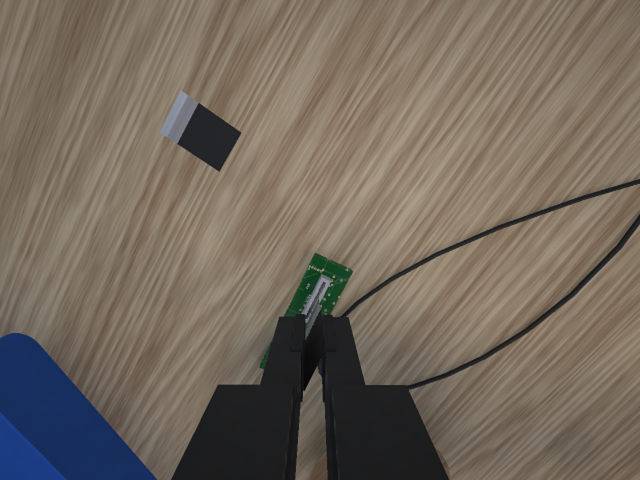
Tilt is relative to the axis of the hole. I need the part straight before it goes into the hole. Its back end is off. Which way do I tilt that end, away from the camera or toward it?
Toward the camera.
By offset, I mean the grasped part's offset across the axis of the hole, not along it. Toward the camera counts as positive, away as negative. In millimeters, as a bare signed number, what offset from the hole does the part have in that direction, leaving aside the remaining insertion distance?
-6
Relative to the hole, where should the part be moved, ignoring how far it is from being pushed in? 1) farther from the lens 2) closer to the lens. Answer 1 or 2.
2
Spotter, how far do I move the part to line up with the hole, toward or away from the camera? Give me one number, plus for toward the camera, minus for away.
+6 mm
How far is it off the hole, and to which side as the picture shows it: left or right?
3 mm to the left
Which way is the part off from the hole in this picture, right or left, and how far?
Left, 3 mm
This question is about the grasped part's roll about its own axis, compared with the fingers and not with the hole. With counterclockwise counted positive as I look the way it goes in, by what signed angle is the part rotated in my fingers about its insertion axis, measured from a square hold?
-22°
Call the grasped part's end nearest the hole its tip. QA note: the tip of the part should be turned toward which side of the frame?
Right
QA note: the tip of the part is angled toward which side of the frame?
Left
